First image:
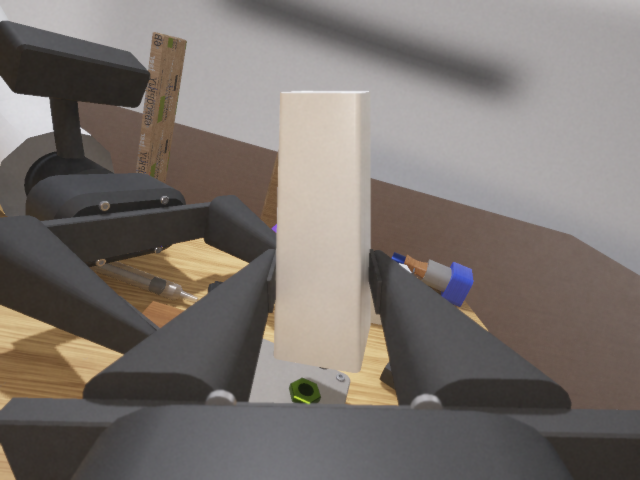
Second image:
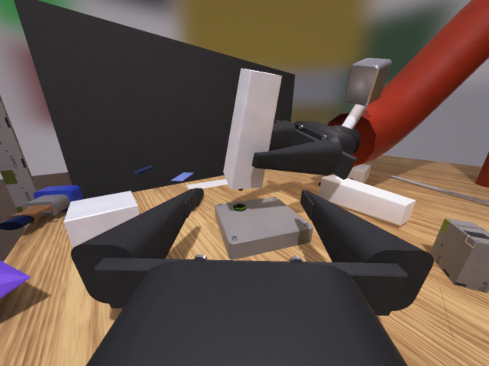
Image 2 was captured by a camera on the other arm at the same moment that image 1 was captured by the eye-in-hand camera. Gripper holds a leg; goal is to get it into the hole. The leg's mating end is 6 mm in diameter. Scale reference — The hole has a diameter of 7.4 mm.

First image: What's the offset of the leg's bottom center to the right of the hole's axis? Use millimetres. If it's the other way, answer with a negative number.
3.7

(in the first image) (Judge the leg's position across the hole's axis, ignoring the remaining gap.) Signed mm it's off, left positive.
-3.7 mm

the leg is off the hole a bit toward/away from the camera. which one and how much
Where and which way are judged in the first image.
toward, 1.6 mm

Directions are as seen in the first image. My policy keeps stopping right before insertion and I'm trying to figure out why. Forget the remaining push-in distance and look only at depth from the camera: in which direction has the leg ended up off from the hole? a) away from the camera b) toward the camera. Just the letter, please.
b

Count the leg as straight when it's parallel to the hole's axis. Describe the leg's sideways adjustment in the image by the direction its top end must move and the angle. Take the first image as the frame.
Right, 17°

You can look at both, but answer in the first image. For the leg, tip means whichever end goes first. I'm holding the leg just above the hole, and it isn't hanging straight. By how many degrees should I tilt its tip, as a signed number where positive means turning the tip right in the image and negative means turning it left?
-17°
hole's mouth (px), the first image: [306, 389]
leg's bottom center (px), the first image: [324, 365]
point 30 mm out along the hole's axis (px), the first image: [326, 337]
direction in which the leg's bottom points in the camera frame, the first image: [0.00, 0.93, 0.37]
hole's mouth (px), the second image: [239, 205]
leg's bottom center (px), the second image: [240, 189]
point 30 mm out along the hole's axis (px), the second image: [239, 179]
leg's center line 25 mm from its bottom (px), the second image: [243, 169]
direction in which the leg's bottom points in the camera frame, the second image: [-0.15, 0.82, 0.55]
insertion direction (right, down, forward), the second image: [-0.01, 0.95, 0.32]
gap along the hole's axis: 17.9 mm
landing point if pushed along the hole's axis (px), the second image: [240, 204]
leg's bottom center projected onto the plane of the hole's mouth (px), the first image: [312, 395]

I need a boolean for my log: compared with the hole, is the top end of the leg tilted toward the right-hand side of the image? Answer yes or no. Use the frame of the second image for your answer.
yes

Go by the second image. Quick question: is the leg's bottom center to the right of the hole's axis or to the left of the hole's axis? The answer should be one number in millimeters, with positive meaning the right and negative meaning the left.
0.5
